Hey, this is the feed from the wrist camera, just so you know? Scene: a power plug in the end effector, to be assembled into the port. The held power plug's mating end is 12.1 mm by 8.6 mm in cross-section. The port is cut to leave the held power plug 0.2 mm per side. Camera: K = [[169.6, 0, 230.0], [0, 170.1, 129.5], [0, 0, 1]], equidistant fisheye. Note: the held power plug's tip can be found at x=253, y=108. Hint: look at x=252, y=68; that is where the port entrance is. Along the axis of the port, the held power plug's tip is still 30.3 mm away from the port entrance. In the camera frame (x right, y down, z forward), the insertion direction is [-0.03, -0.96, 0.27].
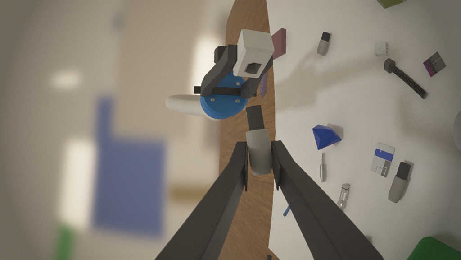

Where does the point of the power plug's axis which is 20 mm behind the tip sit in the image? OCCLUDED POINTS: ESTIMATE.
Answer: x=258, y=141
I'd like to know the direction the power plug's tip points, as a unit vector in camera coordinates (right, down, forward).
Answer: [-0.13, -0.98, 0.16]
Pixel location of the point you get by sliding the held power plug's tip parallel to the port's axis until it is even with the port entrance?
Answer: x=249, y=67
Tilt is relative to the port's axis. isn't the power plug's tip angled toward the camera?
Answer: yes
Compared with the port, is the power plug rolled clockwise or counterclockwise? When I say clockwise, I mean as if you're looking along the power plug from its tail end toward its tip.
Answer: Counterclockwise
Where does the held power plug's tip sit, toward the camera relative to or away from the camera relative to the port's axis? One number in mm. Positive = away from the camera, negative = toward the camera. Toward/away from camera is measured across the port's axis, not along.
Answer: -1.9
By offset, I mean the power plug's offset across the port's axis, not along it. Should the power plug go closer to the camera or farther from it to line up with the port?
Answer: Farther
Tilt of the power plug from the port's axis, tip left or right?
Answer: Left
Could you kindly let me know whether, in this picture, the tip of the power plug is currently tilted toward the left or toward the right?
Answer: The tip is tilted toward the left.
